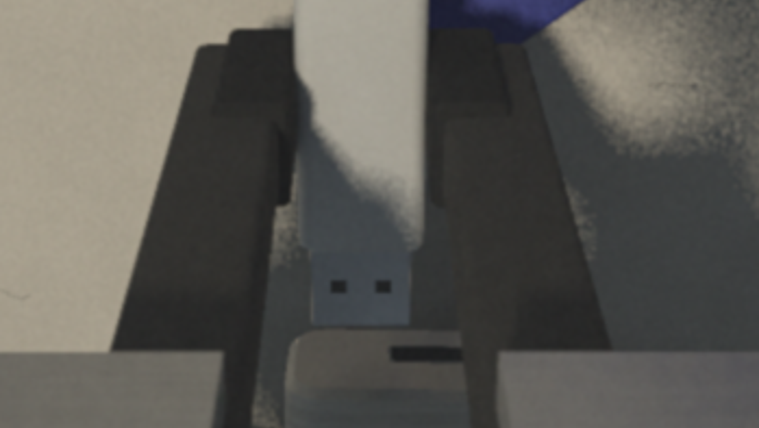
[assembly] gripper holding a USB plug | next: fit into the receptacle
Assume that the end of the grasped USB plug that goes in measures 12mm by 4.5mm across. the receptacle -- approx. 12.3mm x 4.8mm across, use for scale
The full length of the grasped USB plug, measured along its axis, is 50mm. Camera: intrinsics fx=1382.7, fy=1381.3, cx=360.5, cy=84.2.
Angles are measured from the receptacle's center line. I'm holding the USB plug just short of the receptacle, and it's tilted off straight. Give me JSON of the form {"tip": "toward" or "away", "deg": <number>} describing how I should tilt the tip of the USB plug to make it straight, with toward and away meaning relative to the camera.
{"tip": "toward", "deg": 11.7}
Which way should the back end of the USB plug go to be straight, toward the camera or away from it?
Away from the camera, by 11.7°.
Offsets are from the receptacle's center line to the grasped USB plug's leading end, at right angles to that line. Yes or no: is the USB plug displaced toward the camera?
Yes
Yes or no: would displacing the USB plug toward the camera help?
No
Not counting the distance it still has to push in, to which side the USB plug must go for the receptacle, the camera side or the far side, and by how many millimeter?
To the far side, 6.1 mm.
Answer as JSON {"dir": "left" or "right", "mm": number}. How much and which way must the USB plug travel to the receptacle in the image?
{"dir": "right", "mm": 9.9}
